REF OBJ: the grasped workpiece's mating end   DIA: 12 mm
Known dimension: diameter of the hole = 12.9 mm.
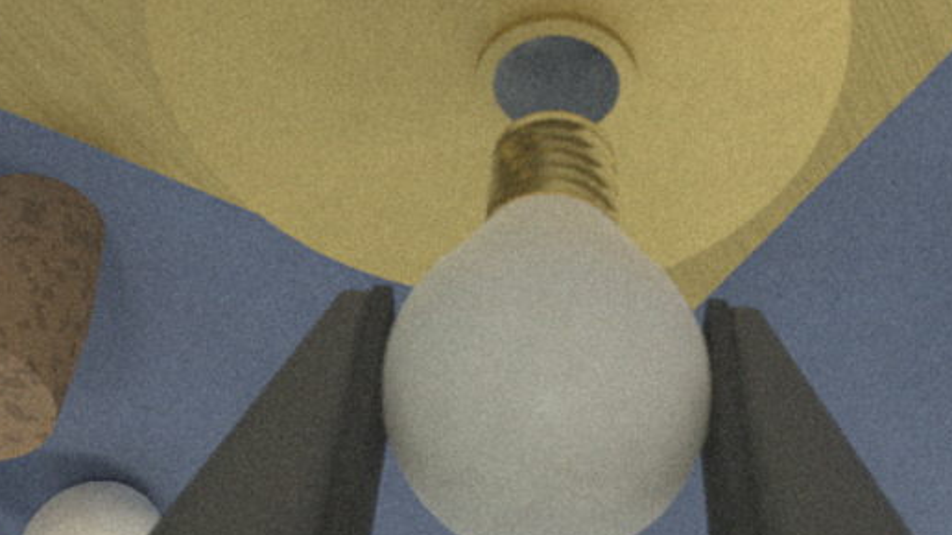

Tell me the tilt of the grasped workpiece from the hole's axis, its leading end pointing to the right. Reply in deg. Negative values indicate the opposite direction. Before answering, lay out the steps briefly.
Leading end at (554, 158)
30 mm back along its center line: (544, 421)
If it were straight, that would be at (548, 433)
The difference has a component of 3.7 px to the left
At about 13.73 px/mm, that's 3.7 / 13.73 = 0.3 mm
Its tail end leans asin(0.3 / 30) = 1° that way, so its leading end points to the right
Answer: 1

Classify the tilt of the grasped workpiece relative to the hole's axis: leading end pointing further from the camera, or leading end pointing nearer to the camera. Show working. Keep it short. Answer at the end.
Leading end at (554, 158)
30 mm back along its center line: (544, 421)
If it were straight, that would be at (548, 433)
The difference has a component of 11.3 px nearer to the camera
At about 8.49 px/mm, that's 11.3 / 8.49 = 1.3 mm
Its tail end leans asin(1.3 / 30) = 2° that way, so its leading end points further from the camera
Answer: further

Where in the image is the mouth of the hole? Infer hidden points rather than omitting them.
(556, 86)

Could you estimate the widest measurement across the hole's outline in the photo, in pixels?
127

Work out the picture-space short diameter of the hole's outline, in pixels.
99

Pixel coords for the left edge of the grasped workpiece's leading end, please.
(493, 156)

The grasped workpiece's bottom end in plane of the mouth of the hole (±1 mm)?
no

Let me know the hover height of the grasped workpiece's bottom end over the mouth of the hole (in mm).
10.8

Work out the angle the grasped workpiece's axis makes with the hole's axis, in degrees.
3
